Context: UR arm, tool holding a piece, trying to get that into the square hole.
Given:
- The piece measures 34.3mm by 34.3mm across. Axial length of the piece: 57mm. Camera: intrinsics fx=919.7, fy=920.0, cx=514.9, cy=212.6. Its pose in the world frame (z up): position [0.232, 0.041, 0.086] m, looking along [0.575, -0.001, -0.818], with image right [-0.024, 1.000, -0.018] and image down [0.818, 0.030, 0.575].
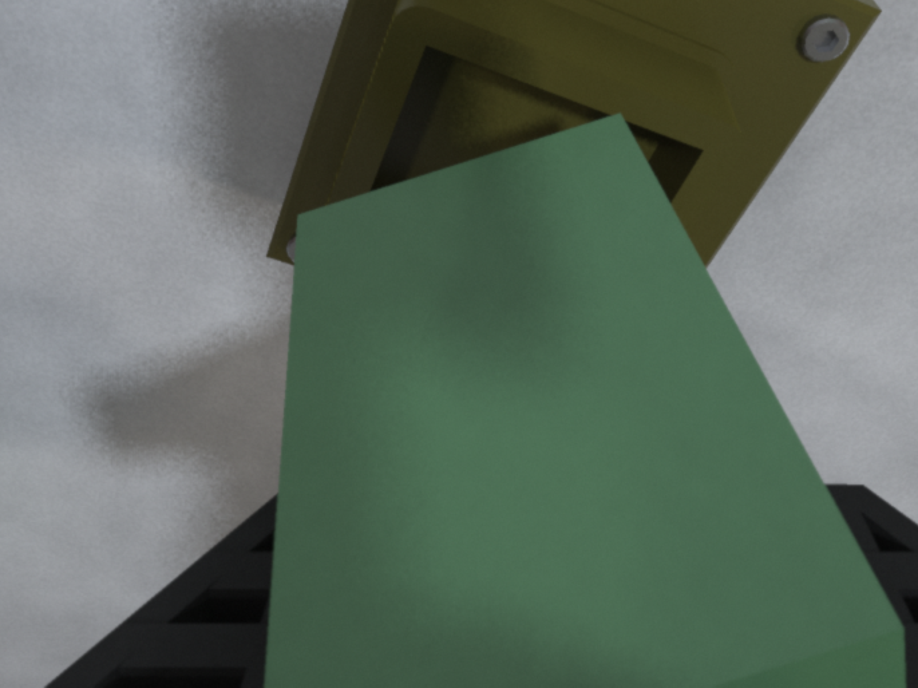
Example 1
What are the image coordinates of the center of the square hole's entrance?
[512, 213]
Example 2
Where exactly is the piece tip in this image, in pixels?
[503, 288]
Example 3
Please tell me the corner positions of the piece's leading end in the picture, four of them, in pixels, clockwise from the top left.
[297, 214], [620, 112], [674, 350], [406, 433]
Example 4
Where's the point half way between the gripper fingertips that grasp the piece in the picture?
[574, 513]
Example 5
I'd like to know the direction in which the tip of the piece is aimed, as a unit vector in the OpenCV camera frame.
[-0.16, -0.55, 0.82]
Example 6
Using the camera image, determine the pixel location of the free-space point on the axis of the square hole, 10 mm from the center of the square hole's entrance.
[510, 263]
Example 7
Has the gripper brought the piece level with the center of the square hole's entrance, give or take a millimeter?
no
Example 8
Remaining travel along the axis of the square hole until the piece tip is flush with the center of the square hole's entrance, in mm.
14.1 mm
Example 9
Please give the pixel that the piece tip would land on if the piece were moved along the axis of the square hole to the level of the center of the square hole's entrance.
[506, 215]
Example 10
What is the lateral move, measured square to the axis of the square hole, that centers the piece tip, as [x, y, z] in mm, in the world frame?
[-0.3, 0.7, 0.0]
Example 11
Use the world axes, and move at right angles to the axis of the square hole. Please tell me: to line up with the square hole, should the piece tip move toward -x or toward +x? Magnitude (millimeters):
-x, 0.3 mm
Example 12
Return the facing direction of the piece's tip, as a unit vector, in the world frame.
[0.03, -0.17, -0.98]
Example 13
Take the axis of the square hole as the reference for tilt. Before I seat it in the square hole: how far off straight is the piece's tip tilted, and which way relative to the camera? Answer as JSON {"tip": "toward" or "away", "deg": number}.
{"tip": "away", "deg": 2}
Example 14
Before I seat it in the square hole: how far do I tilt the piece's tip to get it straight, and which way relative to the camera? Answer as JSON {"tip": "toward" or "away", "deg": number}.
{"tip": "toward", "deg": 2}
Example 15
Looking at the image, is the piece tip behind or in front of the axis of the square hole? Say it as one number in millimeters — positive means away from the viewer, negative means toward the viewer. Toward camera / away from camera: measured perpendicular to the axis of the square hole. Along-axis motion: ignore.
+0.3
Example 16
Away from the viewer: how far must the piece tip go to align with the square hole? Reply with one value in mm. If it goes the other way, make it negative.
-0.3
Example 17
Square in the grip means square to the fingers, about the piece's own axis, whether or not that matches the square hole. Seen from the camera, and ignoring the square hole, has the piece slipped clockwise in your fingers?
No
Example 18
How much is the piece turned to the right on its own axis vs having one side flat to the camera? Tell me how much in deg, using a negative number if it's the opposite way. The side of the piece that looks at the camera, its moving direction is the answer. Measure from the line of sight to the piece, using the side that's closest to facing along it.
-5
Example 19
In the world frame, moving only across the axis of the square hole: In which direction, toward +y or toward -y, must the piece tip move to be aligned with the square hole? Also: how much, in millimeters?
+y, 0.7 mm
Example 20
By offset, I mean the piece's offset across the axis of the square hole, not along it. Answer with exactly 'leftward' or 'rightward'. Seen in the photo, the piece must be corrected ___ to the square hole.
rightward
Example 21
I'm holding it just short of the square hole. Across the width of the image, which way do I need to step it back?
To the right.
